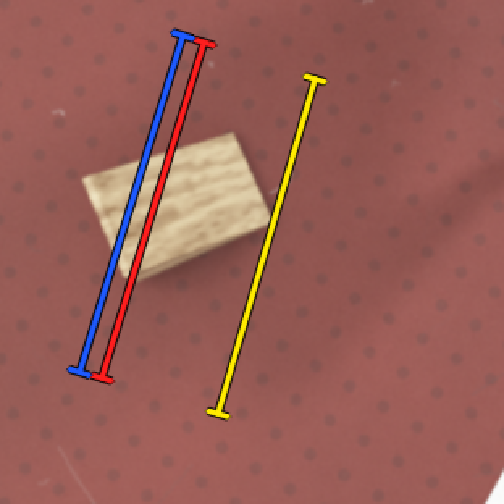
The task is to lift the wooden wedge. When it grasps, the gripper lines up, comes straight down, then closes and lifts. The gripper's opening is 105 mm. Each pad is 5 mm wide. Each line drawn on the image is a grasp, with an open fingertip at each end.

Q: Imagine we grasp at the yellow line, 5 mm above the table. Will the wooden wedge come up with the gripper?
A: No.
